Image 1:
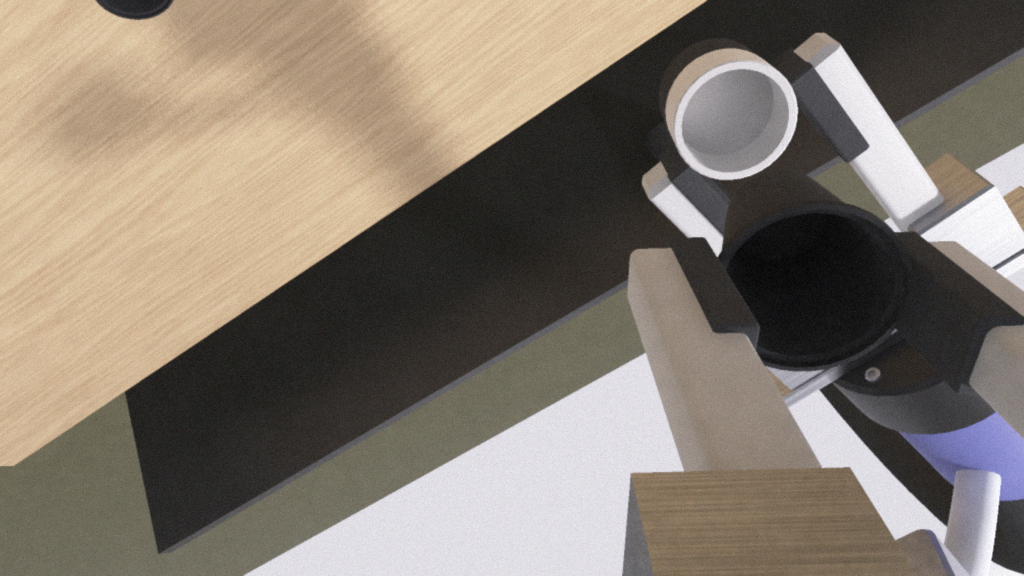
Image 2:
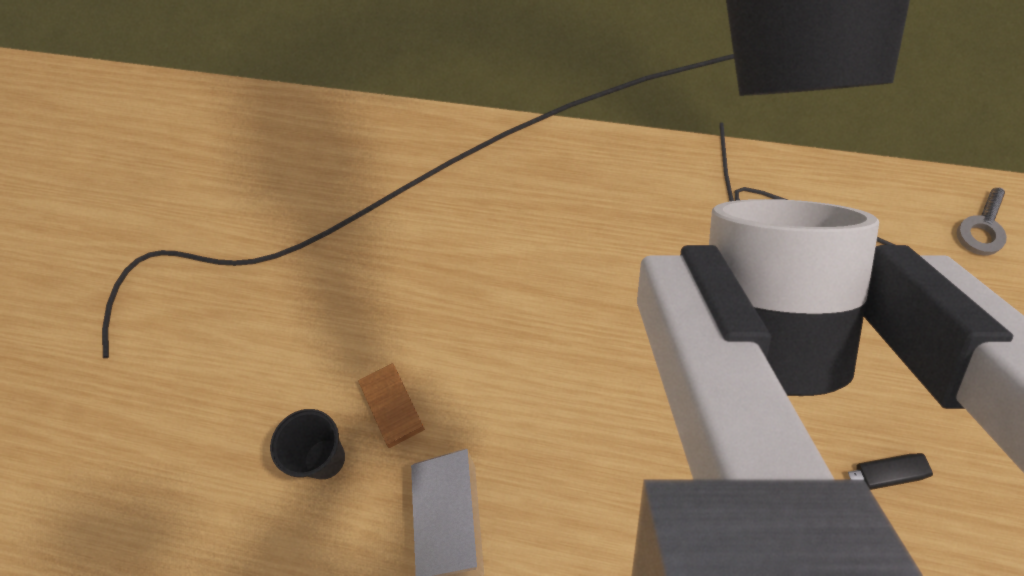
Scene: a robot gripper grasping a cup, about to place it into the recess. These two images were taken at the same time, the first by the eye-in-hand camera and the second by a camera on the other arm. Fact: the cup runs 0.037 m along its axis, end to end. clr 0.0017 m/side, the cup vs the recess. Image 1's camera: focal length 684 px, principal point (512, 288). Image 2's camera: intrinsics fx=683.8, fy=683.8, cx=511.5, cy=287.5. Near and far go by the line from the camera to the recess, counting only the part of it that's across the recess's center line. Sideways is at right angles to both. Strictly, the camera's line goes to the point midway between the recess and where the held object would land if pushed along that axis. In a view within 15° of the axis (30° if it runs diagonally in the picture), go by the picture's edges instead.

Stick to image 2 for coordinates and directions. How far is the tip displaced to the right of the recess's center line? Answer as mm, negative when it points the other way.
1

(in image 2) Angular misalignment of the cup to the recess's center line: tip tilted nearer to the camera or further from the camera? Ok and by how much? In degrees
2 deg nearer

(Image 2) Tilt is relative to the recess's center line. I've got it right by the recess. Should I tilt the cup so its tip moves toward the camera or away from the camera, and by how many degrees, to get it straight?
Tip away from the camera, 2°

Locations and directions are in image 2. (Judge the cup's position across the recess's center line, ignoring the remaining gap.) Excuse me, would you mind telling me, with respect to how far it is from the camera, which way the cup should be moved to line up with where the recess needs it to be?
Farther from the camera

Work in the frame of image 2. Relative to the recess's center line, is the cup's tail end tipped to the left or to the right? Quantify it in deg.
6 deg left
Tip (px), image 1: (777, 217)
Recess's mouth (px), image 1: (734, 122)
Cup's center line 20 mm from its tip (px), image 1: (792, 254)
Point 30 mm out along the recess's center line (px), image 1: (764, 160)
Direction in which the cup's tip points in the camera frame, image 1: [0.17, -0.48, 0.86]
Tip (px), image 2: (813, 89)
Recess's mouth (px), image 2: (792, 212)
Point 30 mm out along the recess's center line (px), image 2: (812, 52)
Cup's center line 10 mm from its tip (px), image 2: (814, 25)
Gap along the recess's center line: 24 mm
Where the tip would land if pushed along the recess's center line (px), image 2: (795, 230)
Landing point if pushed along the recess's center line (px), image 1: (753, 181)
